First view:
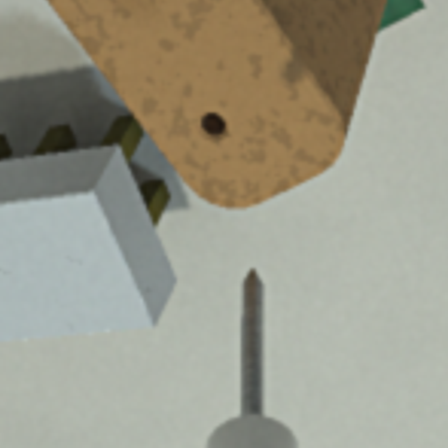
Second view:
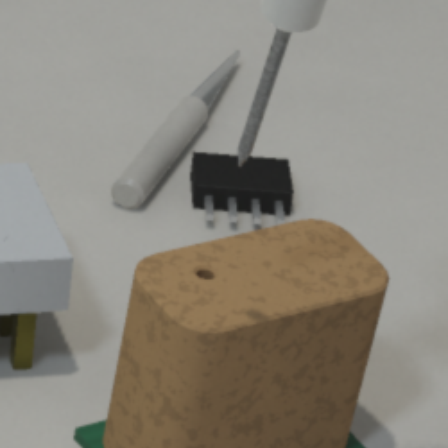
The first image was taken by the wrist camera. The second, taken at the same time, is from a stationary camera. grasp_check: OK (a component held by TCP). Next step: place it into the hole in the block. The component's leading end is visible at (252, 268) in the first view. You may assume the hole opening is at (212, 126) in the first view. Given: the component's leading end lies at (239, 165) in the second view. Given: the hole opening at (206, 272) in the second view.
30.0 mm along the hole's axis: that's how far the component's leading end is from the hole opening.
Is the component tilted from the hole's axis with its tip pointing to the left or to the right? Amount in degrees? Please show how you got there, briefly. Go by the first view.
Tip at (252, 268)
20 mm back along its center line: (252, 370)
If it were straight, that would be at (216, 377)
The difference has a component of 30.8 px to the right
At about 9.35 px/mm, that's 30.8 / 9.35 = 3.3 mm
Its rear end leans asin(3.3 / 20) = 9° that way, so its tip points to the left
Final answer: left, 9°
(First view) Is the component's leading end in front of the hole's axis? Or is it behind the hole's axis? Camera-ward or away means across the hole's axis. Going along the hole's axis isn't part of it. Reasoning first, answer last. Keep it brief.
The first view: tip at (252, 268), hole at (212, 126)
The second view: tip at (239, 165), hole at (206, 272)
Let g be the gap along the axis, d the offset away from the first view's camera, and s the offset to the right in the first view
s ≈ 10.4 mm
In the first view it looks 12.9 mm out along the axis: 0.56 g + 0.83 d - 0.03 s = 12.9
In the second view it looks 18.3 mm out along the axis: 0.82 g + 0.13 d - 0.56 s = 18.3
Solving: g = 30.1 mm, d = -4.4 mm
Final answer: in front
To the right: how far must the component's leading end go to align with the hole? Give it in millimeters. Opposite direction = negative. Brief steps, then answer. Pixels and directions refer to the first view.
Tip at (252, 268), hole at (212, 126)
Gap along the axis ≈ 30.0 mm
Pushed straight in, it lands at (298, 129)
Its miss has a component of 82.5 px to the right
Scale that way ≈ 7.97 px/mm
Offset = 82.5 / 7.97 = 10.4 mm
Final answer: -10.4
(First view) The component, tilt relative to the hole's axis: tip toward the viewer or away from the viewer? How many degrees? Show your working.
Tip at (252, 268)
20 mm back along its center line: (252, 370)
If it were straight, that would be at (216, 377)
The difference has a component of 16.9 px toward the viewer
At about 7.16 px/mm, that's 16.9 / 7.16 = 2.4 mm
Its rear end leans asin(2.4 / 20) = 7° that way, so its tip points away from the viewer
Final answer: away, 7°
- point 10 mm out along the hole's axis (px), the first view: (195, 169)
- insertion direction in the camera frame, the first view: [0.19, -0.70, 0.68]
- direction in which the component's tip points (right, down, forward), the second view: [-0.17, 0.68, 0.71]
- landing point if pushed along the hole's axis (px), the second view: (209, 310)
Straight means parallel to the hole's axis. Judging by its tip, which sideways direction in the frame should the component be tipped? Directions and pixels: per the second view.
Right
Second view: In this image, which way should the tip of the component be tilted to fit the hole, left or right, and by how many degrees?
Right, 5 degrees
